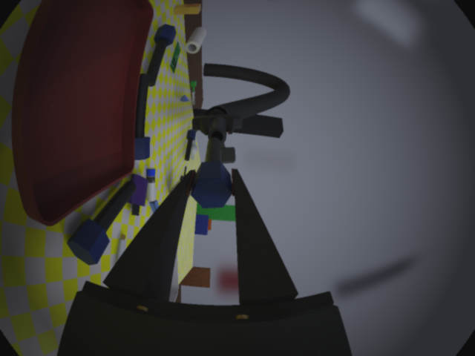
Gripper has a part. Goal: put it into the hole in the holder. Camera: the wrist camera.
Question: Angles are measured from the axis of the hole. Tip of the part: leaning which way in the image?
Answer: Left

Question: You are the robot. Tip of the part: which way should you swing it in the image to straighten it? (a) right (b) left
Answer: a
